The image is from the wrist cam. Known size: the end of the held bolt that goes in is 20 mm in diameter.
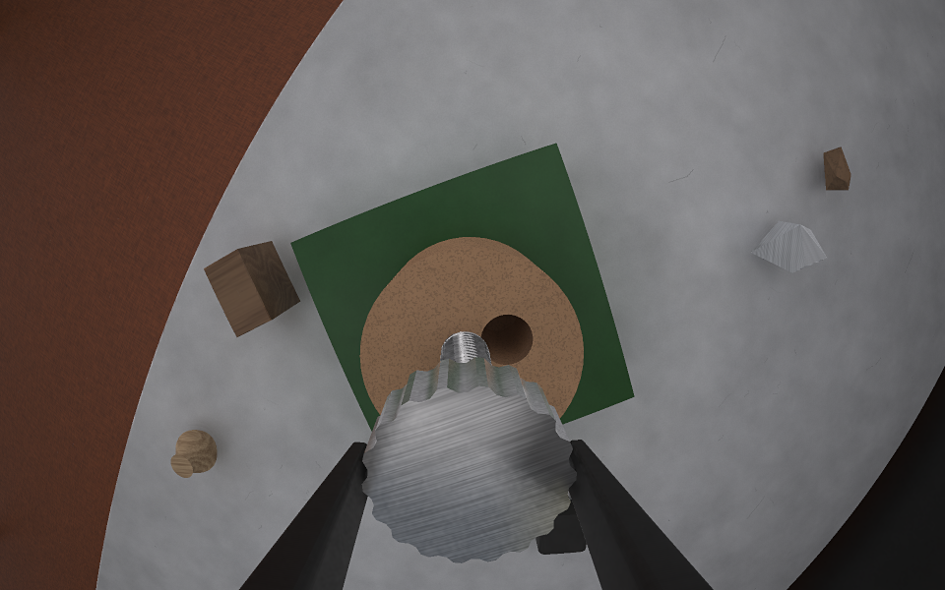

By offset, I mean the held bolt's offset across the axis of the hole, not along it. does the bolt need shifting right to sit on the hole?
yes

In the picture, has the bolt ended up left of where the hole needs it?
Yes

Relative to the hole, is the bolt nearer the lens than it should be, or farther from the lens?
Farther
